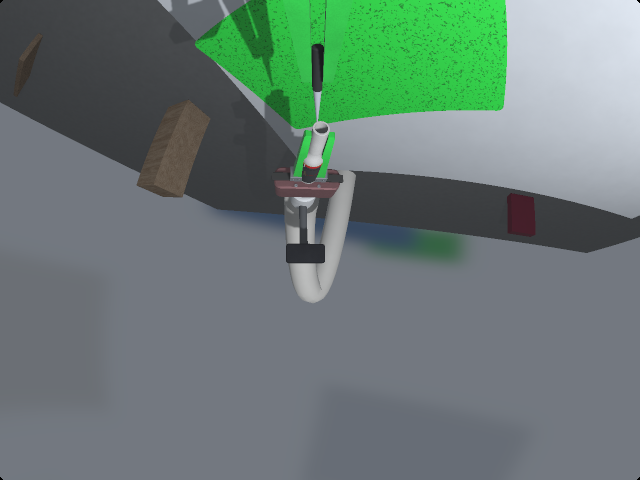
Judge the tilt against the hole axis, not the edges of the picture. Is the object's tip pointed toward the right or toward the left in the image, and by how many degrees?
Toward the right, 7°
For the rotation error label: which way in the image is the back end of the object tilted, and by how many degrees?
Left, 7°
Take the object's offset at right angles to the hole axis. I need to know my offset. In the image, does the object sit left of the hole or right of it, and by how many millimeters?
Left of it, 5.4 mm
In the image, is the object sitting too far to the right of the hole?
No
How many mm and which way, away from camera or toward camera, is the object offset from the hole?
1.8 mm toward the camera.
